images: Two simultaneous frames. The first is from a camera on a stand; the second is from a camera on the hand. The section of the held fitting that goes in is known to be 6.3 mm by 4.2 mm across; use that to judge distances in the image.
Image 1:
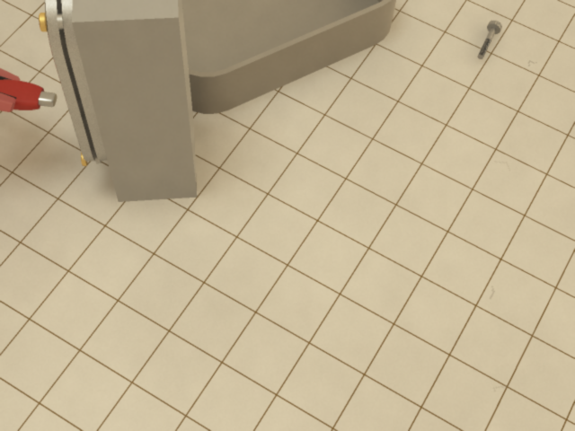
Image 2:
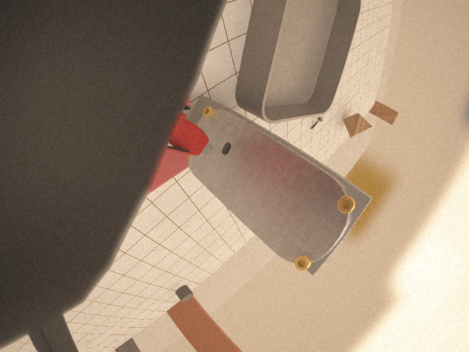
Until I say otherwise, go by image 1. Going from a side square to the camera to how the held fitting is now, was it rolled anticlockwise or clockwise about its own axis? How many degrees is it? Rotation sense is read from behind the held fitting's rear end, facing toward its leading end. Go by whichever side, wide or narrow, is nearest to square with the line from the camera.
Can't tell exactly from this view: probably between 9 degrees anticlockwise and 39 degrees anticlockwise. A closer look or another angle would help.
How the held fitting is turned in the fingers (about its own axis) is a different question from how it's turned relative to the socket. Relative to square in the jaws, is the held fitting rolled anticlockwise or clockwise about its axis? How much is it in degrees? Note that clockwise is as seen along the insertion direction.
33 degrees clockwise
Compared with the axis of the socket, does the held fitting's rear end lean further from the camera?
yes
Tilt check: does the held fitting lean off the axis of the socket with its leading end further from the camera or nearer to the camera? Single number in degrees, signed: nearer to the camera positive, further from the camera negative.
7
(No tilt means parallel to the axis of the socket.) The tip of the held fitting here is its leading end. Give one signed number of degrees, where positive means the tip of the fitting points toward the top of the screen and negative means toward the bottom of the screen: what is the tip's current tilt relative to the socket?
-10
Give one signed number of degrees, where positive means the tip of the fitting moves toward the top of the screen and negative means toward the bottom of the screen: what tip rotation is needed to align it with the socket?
10
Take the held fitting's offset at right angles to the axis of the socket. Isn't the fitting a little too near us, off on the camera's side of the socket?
Yes
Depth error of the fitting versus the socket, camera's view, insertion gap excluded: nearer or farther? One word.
nearer
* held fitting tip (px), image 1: [54, 100]
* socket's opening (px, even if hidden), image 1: [78, 91]
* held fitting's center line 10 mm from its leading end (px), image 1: [30, 97]
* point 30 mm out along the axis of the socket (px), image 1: [3, 94]
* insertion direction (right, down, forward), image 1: [1.00, -0.06, 0.08]
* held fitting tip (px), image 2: [208, 150]
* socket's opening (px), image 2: [226, 148]
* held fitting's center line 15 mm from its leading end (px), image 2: [188, 137]
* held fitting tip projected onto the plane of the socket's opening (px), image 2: [221, 153]
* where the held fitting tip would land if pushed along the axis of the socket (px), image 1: [78, 99]
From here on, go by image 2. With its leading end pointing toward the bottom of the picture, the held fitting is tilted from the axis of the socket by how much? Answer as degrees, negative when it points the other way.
12
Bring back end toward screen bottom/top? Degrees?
Toward screen bottom, 12°
